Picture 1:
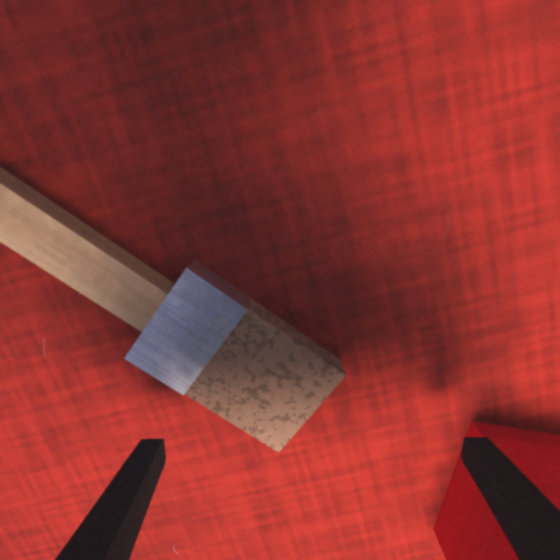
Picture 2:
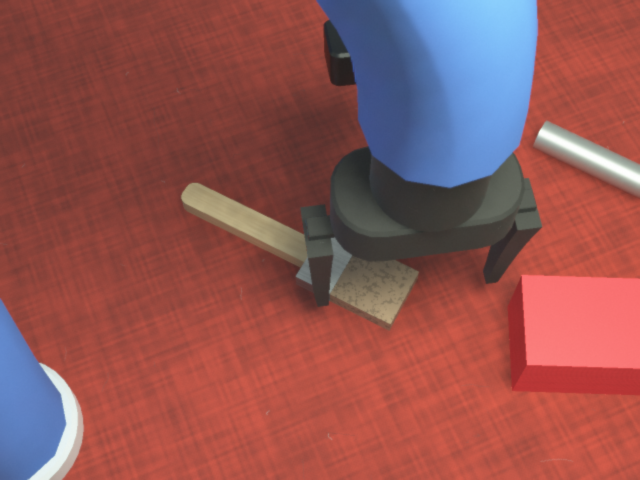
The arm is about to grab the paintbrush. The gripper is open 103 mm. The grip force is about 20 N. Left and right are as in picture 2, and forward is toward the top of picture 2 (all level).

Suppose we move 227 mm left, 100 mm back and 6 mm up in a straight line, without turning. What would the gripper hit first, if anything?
Nothing
